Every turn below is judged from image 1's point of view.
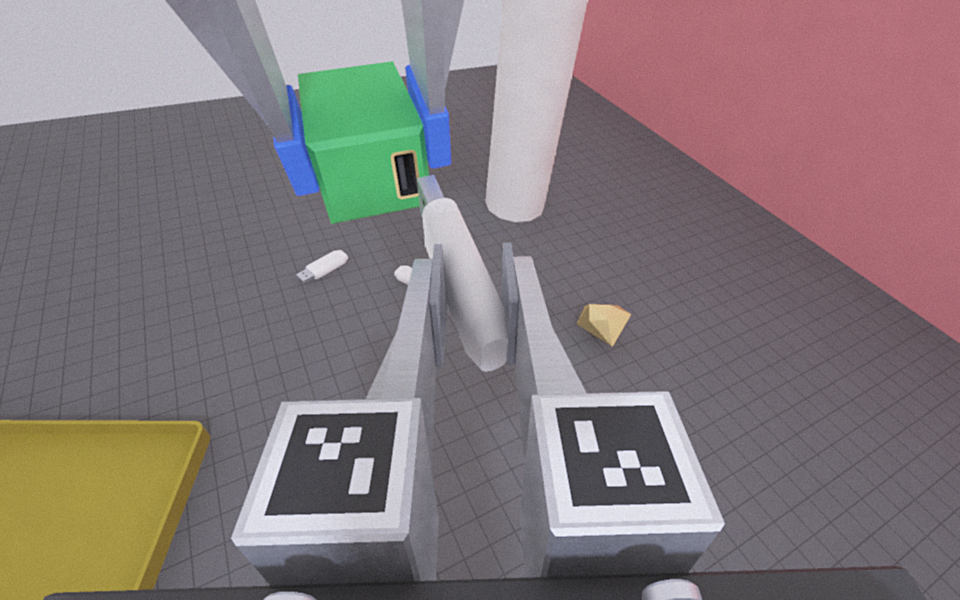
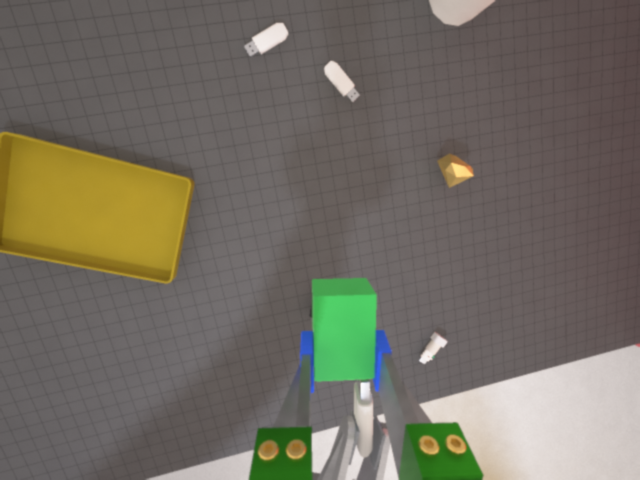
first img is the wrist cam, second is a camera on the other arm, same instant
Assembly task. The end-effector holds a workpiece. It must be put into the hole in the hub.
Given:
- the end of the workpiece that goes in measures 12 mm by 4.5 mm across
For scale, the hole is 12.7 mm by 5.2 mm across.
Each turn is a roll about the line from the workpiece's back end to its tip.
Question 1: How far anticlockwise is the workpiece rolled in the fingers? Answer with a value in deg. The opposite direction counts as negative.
-2
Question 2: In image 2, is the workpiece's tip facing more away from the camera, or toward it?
Toward
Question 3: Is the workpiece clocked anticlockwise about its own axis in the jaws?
No
